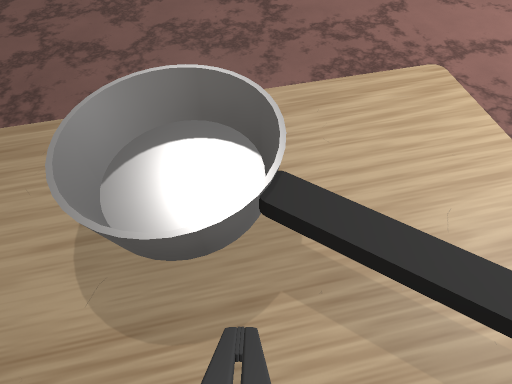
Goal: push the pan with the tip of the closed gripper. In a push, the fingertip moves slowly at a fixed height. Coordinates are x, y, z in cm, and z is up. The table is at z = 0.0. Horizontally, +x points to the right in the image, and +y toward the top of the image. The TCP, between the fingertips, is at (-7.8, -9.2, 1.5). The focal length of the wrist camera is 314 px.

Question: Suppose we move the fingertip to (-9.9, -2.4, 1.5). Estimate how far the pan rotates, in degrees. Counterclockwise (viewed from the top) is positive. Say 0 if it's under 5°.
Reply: 0

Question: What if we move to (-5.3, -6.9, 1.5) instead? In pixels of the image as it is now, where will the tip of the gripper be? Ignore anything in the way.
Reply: (290, 281)

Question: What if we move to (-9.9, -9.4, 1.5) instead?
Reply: (194, 334)

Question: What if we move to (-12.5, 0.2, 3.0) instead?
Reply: (165, 155)
